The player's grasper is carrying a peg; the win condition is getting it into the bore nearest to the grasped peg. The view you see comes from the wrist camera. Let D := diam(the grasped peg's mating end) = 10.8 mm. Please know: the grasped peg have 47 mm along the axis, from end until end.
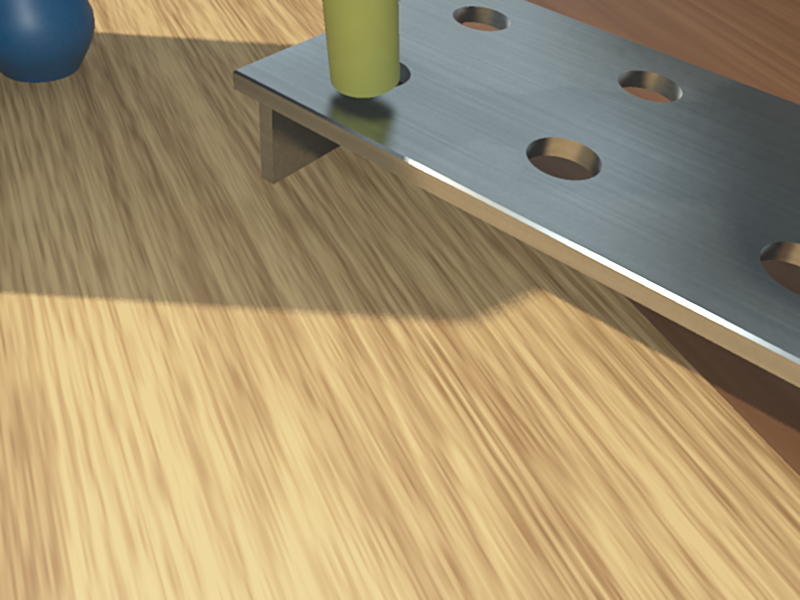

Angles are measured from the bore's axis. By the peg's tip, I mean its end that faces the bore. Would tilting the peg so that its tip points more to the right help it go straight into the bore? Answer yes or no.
no
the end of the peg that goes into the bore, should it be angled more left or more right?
left
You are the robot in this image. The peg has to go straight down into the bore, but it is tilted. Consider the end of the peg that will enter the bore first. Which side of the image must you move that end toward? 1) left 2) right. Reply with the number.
1
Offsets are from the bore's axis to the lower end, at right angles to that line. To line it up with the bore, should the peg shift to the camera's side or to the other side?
the other side
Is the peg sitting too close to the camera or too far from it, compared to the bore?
Too close
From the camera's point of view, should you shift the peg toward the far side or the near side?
The far side
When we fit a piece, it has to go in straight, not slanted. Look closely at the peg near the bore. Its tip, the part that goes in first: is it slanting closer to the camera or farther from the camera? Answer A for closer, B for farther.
B
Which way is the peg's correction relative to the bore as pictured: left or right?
Right
